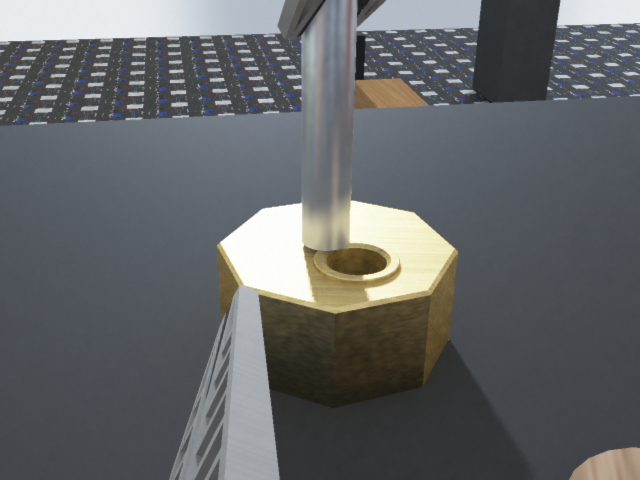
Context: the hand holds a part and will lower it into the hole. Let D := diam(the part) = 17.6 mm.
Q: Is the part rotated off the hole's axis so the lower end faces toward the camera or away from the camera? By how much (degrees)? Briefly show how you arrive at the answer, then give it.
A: If it were straight, the part would be seen about 63° from end-on
It's seen about 63° from end-on
Its back end leans 63 - 63 = 0°
So: 0°
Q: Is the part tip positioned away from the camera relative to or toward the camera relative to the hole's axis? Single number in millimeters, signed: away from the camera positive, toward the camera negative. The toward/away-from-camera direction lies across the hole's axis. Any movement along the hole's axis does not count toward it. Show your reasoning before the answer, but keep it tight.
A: Lower end at [325, 239], hole at [356, 258]
Gap along the axis ≈ 0.2 mm
Pushed straight in, it lands at [325, 240]
Its miss has a component of 17.5 px away from the camera
Scale that way ≈ 1.3 px/mm
Offset = 17.5 / 1.3 = 13.5 mm
So: 13.5
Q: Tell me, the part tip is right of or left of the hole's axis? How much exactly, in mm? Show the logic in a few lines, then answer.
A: Lower end at [325, 239], hole at [356, 258]
Gap along the axis ≈ 0.2 mm
Pushed straight in, it lands at [325, 240]
Its miss has a component of 31.8 px left
Scale that way ≈ 2.81 px/mm
Offset = 31.8 / 2.81 = 11.3 mm
So: Left, 11.3 mm
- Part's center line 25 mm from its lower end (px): [326, 175]
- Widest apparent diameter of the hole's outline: 60 px
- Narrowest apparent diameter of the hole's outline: 29 px
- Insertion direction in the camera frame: [-0.01, 0.89, 0.45]
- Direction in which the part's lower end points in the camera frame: [-0.01, 0.89, 0.45]
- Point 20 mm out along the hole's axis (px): [358, 205]
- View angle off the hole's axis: 62°
